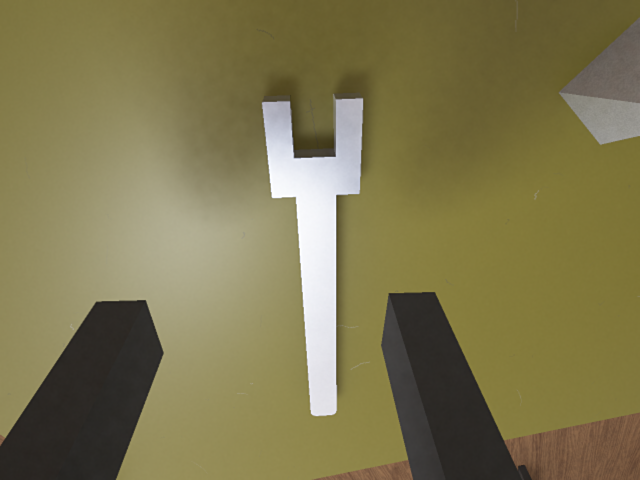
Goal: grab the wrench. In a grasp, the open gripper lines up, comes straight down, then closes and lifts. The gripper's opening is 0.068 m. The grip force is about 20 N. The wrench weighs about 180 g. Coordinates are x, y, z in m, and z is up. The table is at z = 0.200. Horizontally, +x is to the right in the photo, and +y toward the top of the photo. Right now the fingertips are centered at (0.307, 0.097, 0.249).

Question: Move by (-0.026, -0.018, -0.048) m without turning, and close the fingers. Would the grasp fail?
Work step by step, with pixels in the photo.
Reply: Open fingertips: (141, 276) and (300, 272)
Their height above the table: 0.001 m
Way in: a finger hits the wrench at (331, 261).
Answer: Yes
